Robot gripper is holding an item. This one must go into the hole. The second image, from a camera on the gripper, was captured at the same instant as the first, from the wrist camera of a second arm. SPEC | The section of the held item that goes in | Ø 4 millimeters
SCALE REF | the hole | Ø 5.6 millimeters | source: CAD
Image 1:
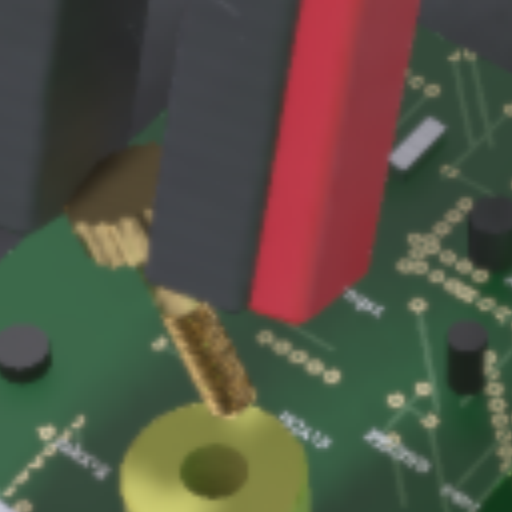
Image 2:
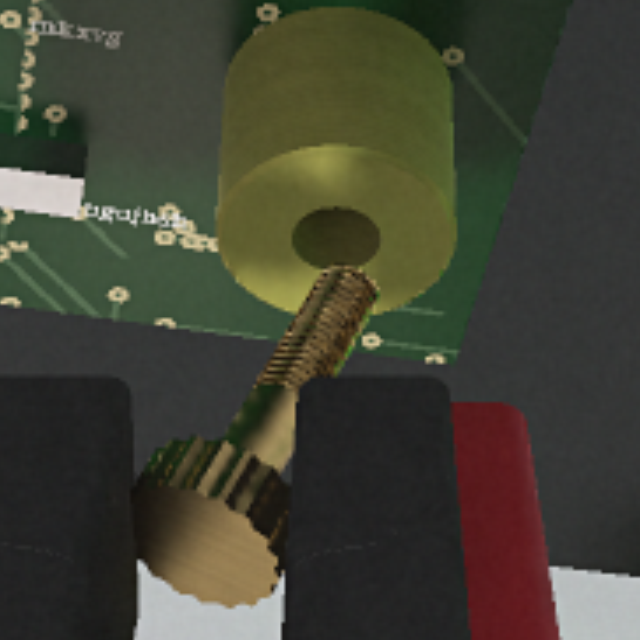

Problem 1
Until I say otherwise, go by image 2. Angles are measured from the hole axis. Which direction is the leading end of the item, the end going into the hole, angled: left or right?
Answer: right
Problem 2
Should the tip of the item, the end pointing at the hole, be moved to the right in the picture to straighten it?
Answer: No
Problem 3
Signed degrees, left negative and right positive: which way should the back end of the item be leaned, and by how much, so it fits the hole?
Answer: +21.7°
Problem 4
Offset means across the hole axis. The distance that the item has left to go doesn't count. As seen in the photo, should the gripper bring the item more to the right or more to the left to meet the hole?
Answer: It should bring it more to the left.
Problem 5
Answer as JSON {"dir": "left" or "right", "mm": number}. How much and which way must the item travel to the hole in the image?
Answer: {"dir": "left", "mm": 1}
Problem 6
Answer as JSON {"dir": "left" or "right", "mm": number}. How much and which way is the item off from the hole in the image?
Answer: {"dir": "right", "mm": 1}
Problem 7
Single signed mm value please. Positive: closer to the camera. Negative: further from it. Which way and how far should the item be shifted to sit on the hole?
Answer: -2
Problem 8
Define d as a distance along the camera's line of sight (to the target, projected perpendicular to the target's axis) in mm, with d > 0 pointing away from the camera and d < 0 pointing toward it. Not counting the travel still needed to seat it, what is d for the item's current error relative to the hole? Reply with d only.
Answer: -2
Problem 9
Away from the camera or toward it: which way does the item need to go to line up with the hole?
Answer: away
